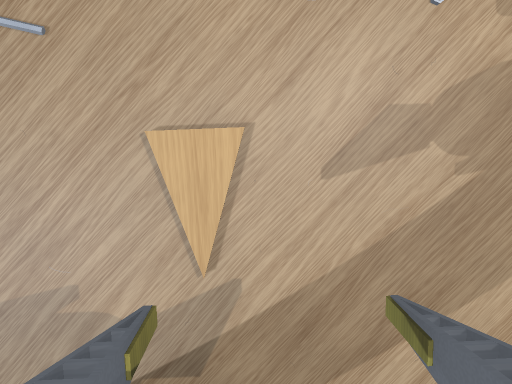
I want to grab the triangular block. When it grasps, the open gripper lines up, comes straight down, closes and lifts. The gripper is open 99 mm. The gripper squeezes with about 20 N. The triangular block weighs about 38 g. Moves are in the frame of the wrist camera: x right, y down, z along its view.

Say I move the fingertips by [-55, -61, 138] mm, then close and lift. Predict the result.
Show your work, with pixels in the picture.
Open fingertips: [135, 181] and [257, 177]
Their height above the table: 6 mm
Way in: clear.
The fingers overlap it by 7 mm from their tips.
Width at the pads: 54 mm
Once gripped, the pads press on it about 20° from head-on.
Weight: about 38 g
Center of mass: [198, 179], 1 mm horizontally from the middle of where it's gripped
The pads can hold that.
Answer: It's held firmly, and lifts cleanly.
